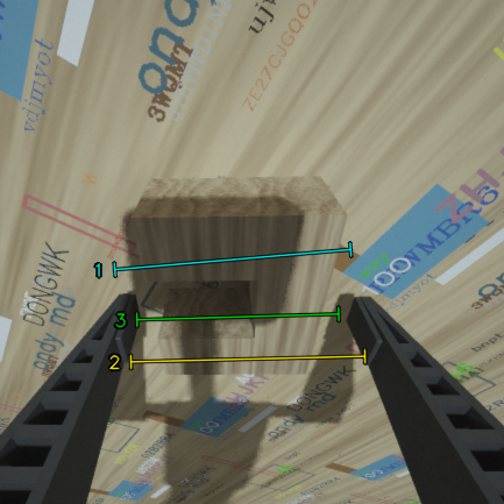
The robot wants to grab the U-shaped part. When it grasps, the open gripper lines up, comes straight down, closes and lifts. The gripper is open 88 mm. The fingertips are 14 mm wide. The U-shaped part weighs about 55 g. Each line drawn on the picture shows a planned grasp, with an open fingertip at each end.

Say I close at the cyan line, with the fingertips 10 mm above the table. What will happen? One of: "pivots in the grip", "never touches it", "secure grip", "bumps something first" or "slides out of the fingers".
secure grip
